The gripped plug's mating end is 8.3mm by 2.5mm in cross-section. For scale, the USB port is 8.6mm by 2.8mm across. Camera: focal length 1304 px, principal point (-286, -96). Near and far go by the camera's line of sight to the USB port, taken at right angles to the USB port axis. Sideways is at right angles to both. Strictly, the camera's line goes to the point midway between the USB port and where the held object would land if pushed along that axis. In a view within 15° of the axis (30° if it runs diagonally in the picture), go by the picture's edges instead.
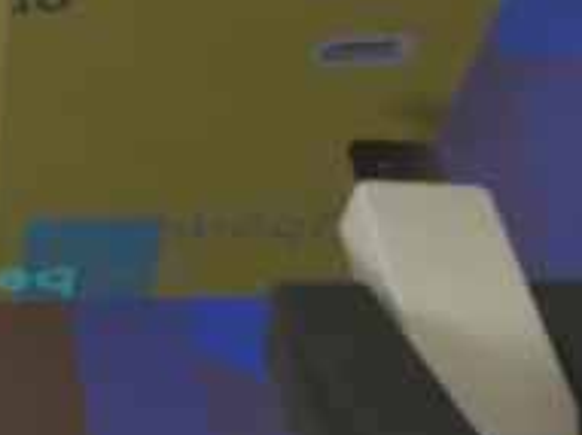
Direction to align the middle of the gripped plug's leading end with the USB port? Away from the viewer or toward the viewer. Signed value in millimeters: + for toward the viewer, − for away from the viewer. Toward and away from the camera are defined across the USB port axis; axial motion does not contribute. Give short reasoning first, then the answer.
Leading end at (390, 147), USB port at (364, 50)
Gap along the axis ≈ 10.1 mm
Pushed straight in, it lands at (358, 65)
Its miss has a component of 12.8 px away from the viewer
Scale that way ≈ 5.74 px/mm
Offset = 12.8 / 5.74 = 2.2 mm
So: 2.2
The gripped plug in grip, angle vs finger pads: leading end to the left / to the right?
right
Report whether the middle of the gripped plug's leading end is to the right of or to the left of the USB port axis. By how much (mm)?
left, 1.1 mm
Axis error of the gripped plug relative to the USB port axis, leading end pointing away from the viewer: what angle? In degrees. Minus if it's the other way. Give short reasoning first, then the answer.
If it were straight, the gripped plug would be seen about 59° from end-on
It's seen about 53° from end-on
Its rear end leans 59 - 53 = 6° toward the viewer, so its leading end points away from the viewer
So: 6
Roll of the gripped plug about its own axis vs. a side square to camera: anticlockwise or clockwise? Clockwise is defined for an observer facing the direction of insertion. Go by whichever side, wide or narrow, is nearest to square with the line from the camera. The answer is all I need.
clockwise
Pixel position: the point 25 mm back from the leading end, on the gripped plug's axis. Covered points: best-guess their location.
(472, 381)
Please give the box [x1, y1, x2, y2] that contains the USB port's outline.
[320, 40, 409, 60]
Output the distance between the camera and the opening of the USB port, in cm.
15.0 cm
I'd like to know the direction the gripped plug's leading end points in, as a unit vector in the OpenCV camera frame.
[0.11, -0.65, 0.75]
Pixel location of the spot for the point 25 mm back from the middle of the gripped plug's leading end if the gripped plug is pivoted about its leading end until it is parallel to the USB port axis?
(488, 393)
